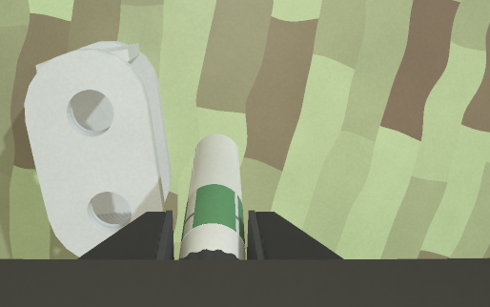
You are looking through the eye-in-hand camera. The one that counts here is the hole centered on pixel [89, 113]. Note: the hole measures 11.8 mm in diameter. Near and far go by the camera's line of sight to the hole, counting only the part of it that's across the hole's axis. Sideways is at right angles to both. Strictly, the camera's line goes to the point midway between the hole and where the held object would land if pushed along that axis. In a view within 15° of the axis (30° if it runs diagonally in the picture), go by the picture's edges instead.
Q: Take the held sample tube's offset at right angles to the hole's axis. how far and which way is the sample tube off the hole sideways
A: 31 mm right

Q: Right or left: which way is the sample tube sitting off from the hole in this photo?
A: right

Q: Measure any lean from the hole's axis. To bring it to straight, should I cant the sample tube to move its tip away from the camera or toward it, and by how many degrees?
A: Tip away from the camera, 4.7°
